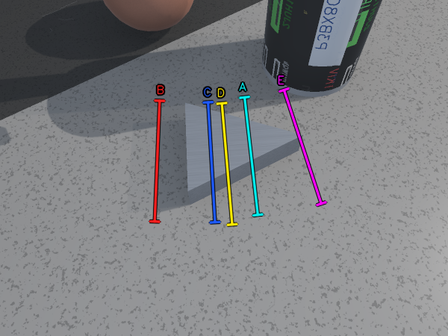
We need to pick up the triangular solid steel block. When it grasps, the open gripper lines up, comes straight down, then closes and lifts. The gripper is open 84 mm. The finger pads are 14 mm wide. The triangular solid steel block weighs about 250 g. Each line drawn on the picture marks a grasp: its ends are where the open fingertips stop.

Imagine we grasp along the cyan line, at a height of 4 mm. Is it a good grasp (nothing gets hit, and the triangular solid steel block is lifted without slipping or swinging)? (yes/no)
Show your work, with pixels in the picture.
Open fingertips: [244, 97] and [257, 214]
Way in: clear.
The fingers overlap it by 12 mm from their tips.
Width at the pads: 32 mm
Once gripped, the pads press on it about 25° from head-on.
Weight: about 250 g
Center of mass: [225, 148], 14 mm horizontally from the middle of where it's gripped
The pads can hold that.
Answer: yes
